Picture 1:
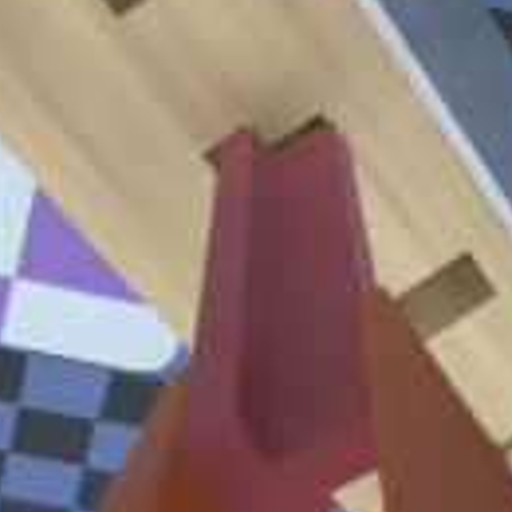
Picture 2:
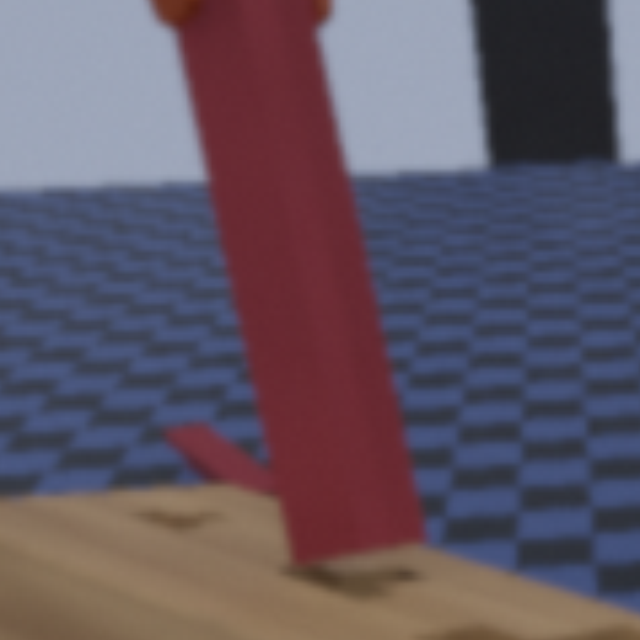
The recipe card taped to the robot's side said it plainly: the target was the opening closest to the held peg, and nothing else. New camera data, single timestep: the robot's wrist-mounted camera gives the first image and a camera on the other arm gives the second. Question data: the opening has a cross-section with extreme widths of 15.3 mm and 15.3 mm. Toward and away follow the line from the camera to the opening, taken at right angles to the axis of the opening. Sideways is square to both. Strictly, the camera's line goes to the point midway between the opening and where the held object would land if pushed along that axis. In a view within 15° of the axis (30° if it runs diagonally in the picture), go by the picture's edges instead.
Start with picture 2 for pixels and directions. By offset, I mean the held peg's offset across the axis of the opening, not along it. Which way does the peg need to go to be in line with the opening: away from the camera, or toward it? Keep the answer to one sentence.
It needs to go toward the camera.
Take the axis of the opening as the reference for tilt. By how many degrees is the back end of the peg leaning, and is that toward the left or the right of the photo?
15°, toward the left.
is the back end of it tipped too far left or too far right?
left
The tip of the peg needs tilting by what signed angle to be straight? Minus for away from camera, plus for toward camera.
-13°
